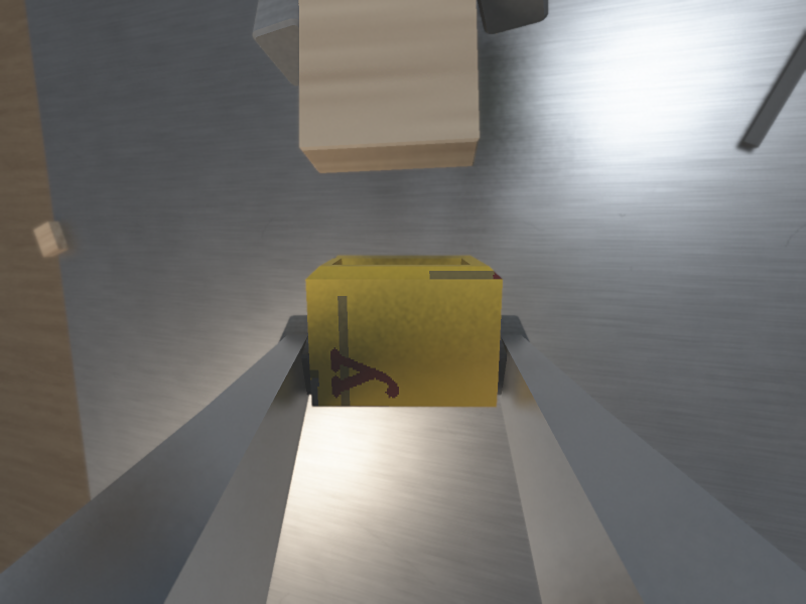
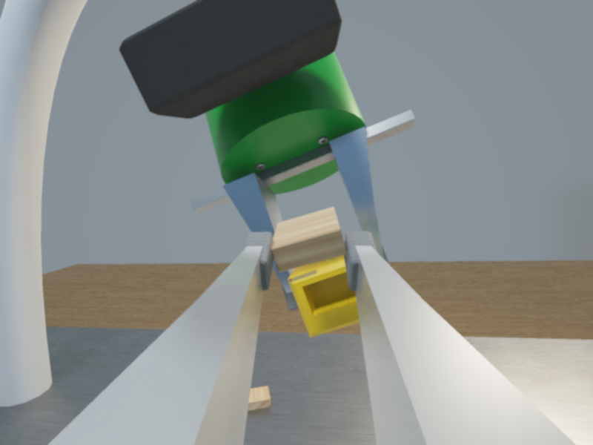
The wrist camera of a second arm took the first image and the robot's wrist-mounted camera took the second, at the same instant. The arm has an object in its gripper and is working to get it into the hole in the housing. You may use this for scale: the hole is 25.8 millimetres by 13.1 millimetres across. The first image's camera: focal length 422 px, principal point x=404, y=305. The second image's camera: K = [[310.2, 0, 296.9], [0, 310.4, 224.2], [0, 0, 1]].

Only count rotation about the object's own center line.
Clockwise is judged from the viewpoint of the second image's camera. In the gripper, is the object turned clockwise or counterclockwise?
counterclockwise
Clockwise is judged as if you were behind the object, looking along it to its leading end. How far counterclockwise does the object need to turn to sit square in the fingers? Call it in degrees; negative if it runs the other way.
-17
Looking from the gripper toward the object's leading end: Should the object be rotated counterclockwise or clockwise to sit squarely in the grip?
clockwise
